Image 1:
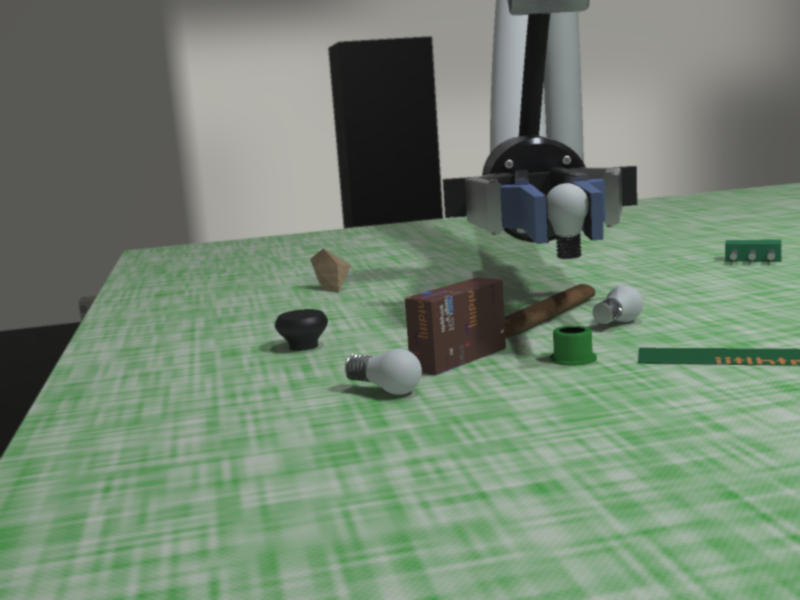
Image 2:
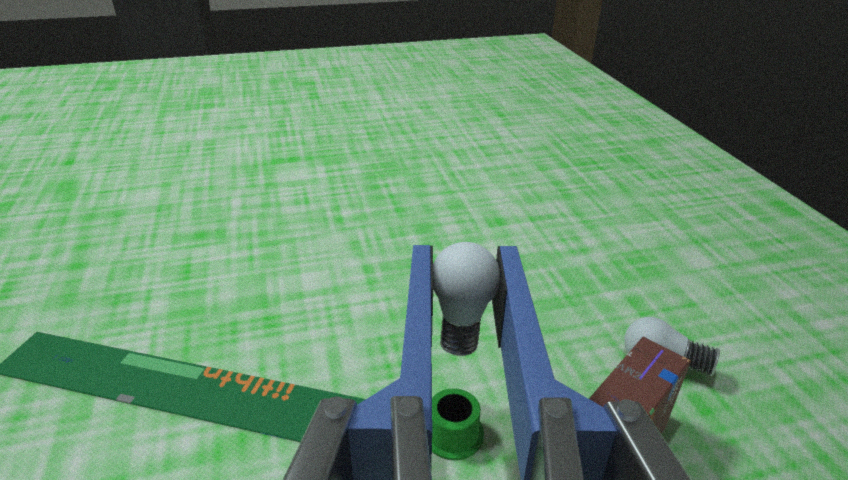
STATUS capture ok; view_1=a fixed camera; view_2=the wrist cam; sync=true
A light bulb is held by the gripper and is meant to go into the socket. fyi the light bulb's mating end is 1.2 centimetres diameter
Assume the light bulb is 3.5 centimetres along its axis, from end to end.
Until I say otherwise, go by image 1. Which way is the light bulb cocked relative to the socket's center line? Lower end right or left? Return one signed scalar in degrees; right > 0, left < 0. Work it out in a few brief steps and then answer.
Lower end at (569, 256)
30 mm back along its center line: (565, 194)
If it were straight, that would be at (567, 193)
The difference has a component of 1.4 px left
At about 2.19 px/mm, that's 1.4 / 2.19 = 0.6 mm
Its upper end leans asin(0.6 / 30) = 1° that way, so its lower end points right
So: 1
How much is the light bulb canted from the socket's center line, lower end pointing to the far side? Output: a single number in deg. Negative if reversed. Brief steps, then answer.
If it were straight, the light bulb would be seen about 80° from end-on
It's seen about 73° from end-on
Its upper end leans 80 - 73 = 7° to the near side, so its lower end points to the far side
So: 7
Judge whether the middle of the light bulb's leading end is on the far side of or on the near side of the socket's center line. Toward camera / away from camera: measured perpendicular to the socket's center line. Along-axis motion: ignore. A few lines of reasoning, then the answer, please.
Image 1: lower end at (569, 256), socket at (572, 330)
Image 2: lower end at (458, 345), socket at (454, 407)
Let g be the gap along the axis, d the offset away from image 1's camera, and s the offset to the right in image 1
s ≈ -0.3 mm
In image 1 it looks 34.9 mm out along the axis: 0.97 g + 0.26 d = 34.9
In image 2 it looks 18.8 mm out along the axis: 0.64 g - 0.77 d + 0.04 s = 18.8
Solving: g = 34.8 mm, d = 4.5 mm
So: far side
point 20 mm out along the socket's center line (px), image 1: (571, 289)
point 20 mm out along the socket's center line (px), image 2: (457, 367)
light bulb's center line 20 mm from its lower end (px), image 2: (464, 290)
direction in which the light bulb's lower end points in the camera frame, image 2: [-0.05, 0.89, 0.46]
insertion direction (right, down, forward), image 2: [-0.01, 0.82, 0.57]
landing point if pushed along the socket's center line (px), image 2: (454, 418)
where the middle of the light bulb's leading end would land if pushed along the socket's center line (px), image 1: (571, 327)
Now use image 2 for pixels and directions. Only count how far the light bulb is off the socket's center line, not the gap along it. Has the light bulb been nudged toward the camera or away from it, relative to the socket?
Toward it
